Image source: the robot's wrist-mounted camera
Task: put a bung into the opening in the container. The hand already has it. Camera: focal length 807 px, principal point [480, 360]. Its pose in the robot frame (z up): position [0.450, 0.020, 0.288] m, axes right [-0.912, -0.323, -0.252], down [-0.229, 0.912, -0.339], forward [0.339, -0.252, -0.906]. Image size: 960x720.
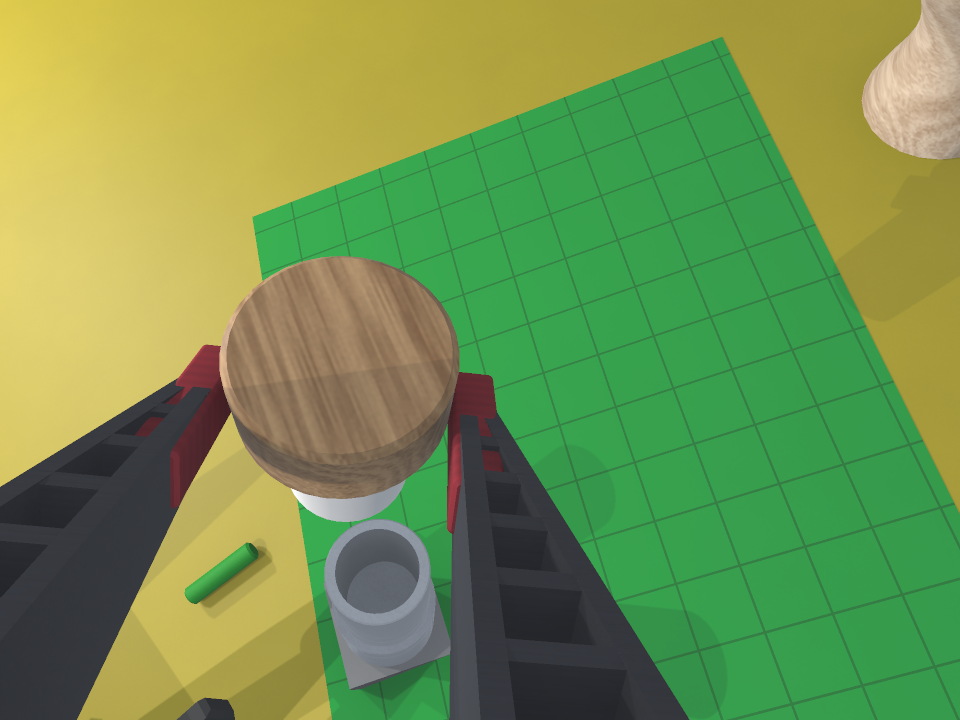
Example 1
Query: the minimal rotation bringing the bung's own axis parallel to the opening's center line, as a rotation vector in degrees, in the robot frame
[-3, 3, 0]
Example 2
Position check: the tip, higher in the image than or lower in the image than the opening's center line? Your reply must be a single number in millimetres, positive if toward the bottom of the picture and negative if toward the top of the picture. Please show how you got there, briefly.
Tip at [347, 463], opening at [377, 570]
Gap along the axis ≈ 88.3 mm
Pushed straight in, it lands at [374, 573]
Its miss has a component of 3.5 px toward the bottom of the picture
Scale that way ≈ 3.76 px/mm
Offset = 3.5 / 3.76 = 0.9 mm
Answer: 0.9
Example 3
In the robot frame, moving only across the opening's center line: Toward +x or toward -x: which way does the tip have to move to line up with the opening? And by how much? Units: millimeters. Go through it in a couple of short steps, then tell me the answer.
Move to the right ≈ 0.8 mm, along [-0.90, -0.31, -0.31]
Move toward the bottom of the picture ≈ -0.9 mm, along [-0.36, 0.93, 0.11]
x: 0.8 × -0.9 + -0.9 × -0.36 = -0.4 mm
Answer: 0.4 mm -x
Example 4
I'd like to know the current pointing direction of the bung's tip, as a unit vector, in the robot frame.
[0.30, 0.25, -0.92]
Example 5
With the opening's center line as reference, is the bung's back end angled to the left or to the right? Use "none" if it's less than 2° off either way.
right
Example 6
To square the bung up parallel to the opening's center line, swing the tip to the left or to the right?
right
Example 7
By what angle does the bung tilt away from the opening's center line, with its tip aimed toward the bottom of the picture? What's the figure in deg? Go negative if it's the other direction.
1
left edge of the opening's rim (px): [335, 569]
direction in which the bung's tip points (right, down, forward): [-0.12, 0.47, 0.87]
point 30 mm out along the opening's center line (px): [371, 542]
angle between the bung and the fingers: 51°
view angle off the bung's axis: 21°
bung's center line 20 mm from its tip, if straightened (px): [337, 418]
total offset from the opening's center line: 1.3 mm
